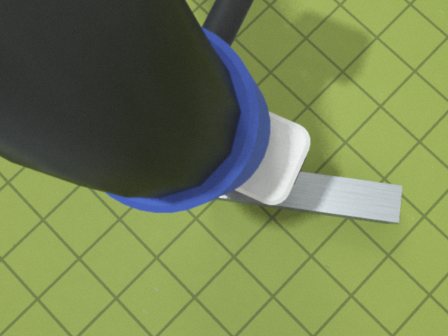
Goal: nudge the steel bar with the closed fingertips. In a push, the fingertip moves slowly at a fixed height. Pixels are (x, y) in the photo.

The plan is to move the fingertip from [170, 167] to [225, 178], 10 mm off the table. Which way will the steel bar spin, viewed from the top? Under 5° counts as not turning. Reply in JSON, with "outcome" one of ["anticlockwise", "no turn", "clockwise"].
{"outcome": "no turn"}
